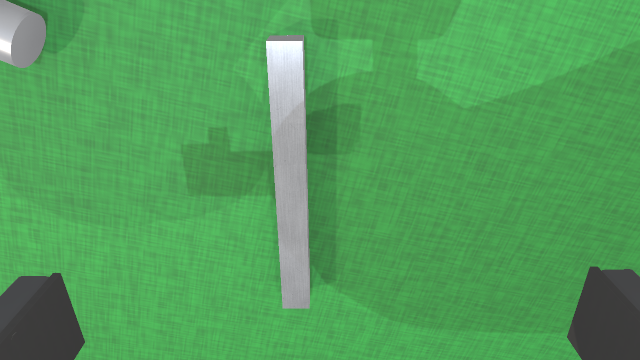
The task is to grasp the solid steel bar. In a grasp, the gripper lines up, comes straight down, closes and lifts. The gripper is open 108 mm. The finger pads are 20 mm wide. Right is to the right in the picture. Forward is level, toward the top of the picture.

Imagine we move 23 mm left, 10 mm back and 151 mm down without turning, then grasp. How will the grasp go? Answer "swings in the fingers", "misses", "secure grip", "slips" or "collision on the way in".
secure grip
